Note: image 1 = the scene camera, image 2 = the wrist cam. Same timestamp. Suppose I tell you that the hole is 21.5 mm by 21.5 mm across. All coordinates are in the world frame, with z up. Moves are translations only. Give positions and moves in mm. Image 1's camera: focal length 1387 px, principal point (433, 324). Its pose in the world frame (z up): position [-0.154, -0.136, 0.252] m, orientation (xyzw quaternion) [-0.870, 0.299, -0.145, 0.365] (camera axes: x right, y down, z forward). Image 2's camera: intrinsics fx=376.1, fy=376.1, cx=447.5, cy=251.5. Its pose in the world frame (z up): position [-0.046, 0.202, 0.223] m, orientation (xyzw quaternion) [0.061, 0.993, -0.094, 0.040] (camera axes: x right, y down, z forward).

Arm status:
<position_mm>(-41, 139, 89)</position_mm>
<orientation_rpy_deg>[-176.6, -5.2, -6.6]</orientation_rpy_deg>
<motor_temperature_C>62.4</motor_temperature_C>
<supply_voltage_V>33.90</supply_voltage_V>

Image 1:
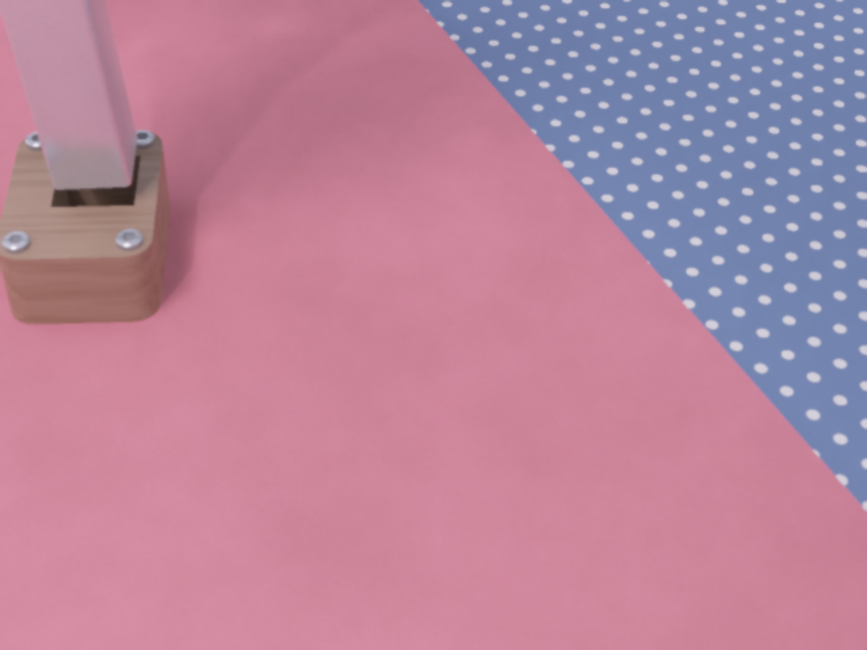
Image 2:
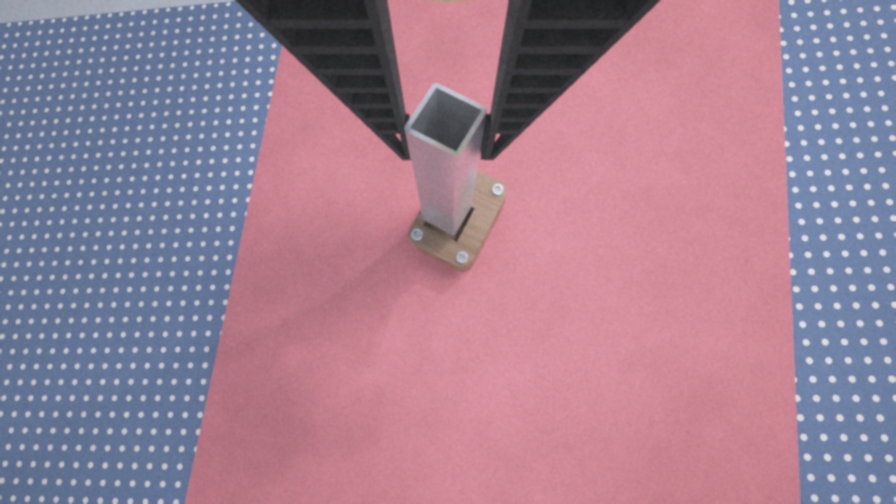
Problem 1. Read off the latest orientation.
[-176.6, -5.2, -6.6]
